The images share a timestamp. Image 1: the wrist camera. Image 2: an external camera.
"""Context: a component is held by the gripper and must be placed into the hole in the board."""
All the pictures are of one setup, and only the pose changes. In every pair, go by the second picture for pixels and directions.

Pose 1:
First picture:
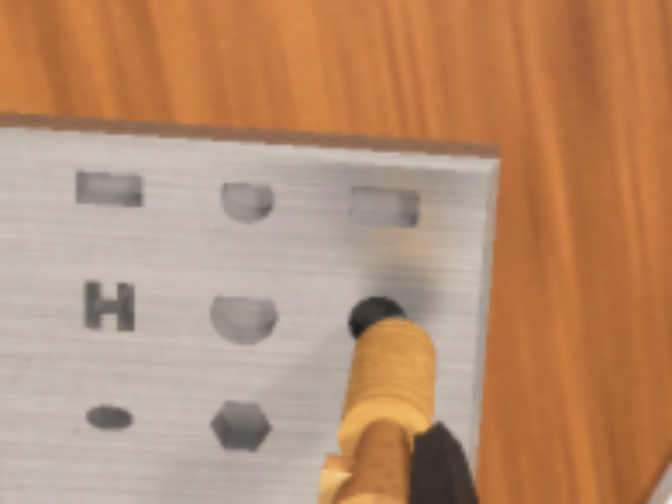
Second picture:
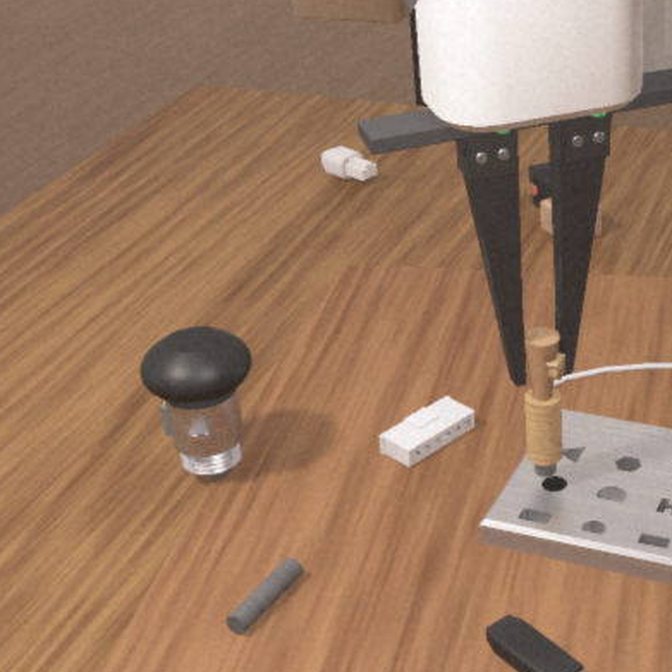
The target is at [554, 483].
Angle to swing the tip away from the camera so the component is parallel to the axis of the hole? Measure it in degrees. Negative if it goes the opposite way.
0

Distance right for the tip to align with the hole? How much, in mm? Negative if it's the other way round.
3

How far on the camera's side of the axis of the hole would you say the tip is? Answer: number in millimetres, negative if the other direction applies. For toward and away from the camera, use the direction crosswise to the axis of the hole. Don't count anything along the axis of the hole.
-2

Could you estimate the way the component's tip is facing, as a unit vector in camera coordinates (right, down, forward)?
[0.03, 0.87, 0.49]

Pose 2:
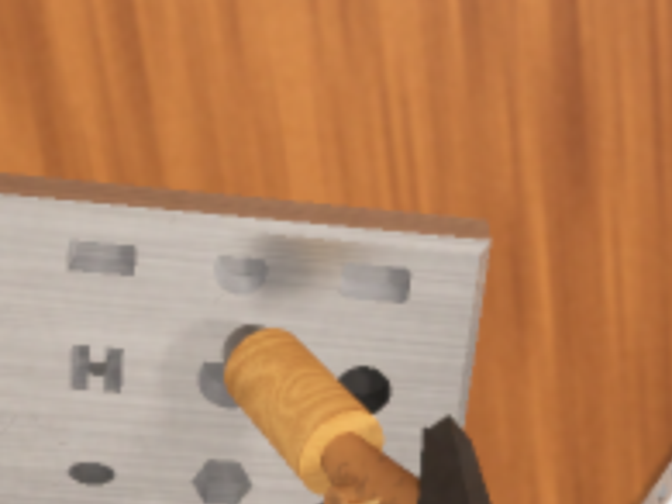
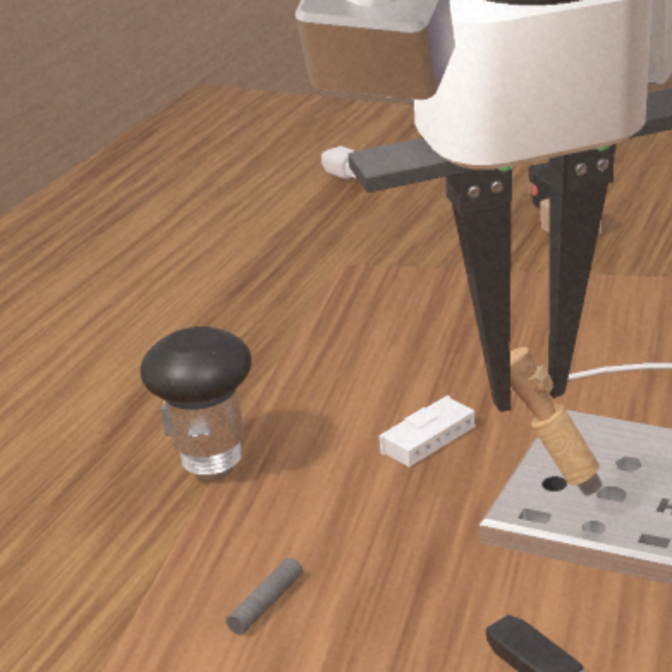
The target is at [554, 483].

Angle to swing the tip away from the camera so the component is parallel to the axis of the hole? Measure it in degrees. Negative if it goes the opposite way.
9

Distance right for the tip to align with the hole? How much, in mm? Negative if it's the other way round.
-15

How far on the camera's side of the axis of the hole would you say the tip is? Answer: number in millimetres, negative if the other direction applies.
20

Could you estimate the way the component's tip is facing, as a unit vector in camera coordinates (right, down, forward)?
[0.50, 0.82, 0.30]

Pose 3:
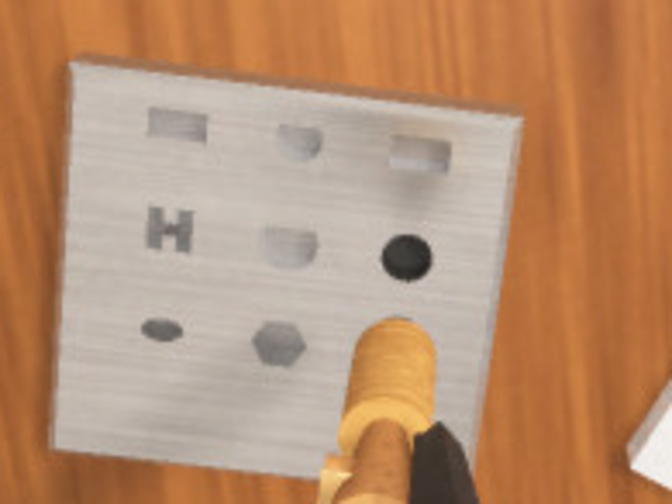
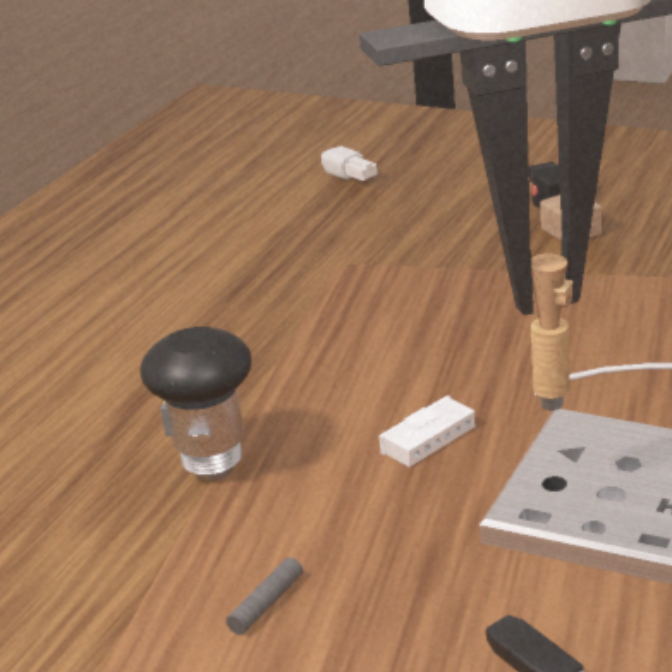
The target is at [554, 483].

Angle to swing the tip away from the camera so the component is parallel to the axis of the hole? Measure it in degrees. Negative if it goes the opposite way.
0

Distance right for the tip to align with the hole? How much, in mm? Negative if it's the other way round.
0

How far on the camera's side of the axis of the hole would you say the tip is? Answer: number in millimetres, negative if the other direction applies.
0

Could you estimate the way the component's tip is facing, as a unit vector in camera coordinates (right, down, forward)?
[0.03, 0.87, 0.49]
